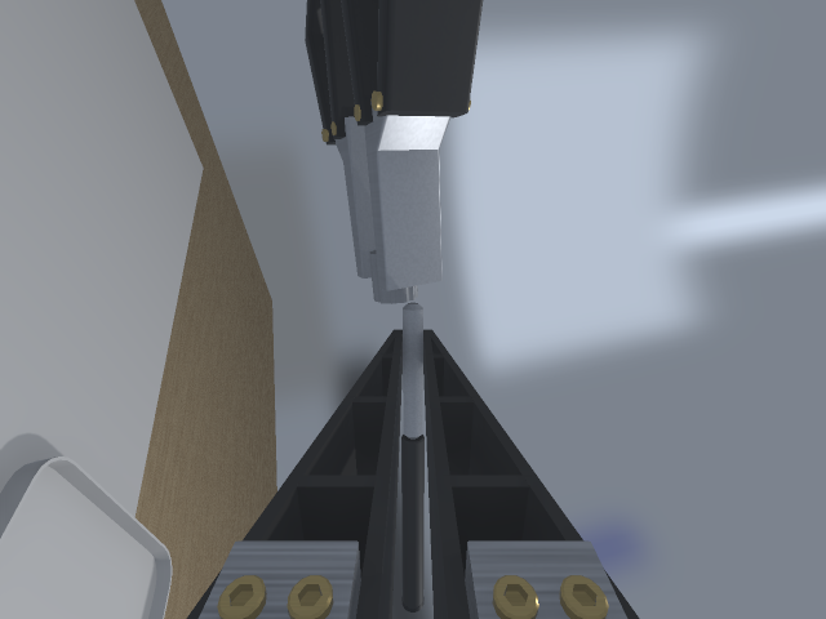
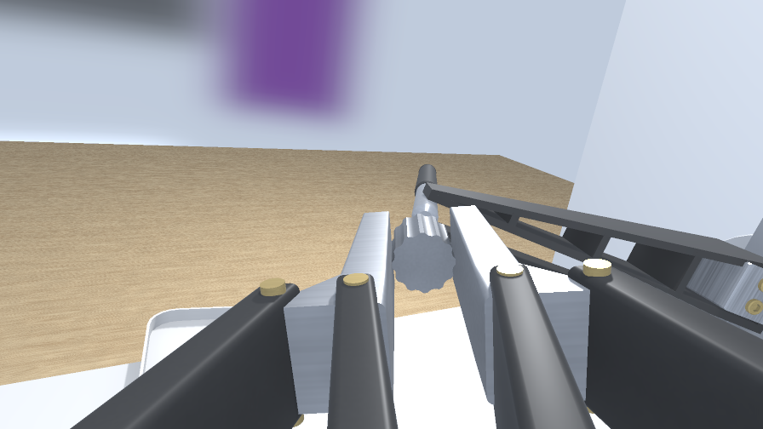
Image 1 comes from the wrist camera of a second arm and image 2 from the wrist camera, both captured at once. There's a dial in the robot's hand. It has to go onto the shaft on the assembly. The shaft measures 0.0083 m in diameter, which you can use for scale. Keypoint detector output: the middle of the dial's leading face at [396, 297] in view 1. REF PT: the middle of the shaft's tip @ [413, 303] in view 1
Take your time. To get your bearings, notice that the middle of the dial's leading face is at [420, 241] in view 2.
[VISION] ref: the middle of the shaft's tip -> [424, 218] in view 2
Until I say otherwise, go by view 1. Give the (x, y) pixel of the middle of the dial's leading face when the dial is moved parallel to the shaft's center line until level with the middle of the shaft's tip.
[396, 304]

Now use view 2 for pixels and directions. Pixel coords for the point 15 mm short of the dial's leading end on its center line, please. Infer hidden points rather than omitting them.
[423, 258]

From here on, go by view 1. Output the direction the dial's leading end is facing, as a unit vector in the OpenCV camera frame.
[0.07, 0.95, 0.30]

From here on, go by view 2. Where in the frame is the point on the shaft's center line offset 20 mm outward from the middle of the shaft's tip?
[424, 231]

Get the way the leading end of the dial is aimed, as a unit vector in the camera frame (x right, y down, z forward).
[0.03, -0.28, 0.96]

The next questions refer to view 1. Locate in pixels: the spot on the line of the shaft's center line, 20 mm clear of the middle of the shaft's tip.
[413, 252]

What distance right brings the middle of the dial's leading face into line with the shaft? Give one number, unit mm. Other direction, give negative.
+6.6

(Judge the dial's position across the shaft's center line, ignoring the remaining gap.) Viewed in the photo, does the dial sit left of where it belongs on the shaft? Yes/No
Yes

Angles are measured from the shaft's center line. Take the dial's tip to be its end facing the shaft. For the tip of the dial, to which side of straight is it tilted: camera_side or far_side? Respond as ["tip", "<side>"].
["tip", "far_side"]

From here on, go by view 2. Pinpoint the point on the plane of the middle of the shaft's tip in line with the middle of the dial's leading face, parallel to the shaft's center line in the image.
[420, 239]

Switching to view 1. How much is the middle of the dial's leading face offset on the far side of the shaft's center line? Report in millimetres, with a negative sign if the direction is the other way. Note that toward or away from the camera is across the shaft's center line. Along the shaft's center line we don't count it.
-1.2

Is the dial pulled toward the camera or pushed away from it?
pulled
